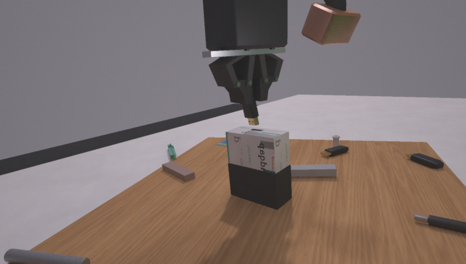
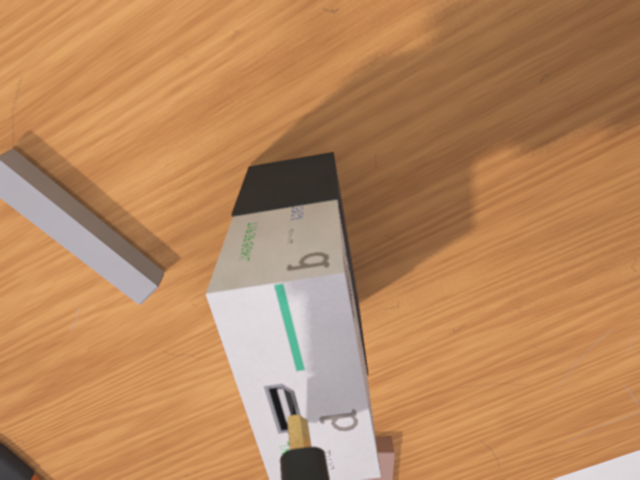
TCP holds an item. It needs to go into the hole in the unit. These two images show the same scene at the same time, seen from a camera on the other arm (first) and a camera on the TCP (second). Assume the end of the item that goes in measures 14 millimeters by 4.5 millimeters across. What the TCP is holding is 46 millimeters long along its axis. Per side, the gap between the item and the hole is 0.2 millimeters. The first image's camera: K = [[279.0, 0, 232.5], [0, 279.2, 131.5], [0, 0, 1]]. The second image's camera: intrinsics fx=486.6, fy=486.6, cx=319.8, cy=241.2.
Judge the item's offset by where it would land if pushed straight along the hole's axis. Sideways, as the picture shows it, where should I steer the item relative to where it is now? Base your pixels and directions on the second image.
Further left
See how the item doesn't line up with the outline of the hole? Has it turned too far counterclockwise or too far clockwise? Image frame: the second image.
clockwise
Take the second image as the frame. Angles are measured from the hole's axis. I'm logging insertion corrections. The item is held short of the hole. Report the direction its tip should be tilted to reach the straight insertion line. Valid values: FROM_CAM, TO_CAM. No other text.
FROM_CAM
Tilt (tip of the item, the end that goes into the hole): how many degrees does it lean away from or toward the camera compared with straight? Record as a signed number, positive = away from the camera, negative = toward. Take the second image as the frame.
-2.4°
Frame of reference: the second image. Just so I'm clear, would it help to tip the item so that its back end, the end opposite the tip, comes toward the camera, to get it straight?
Yes
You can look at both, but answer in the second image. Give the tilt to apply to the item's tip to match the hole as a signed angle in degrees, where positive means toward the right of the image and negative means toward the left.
+8.4°
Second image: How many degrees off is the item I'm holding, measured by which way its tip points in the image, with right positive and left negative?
-8.4°
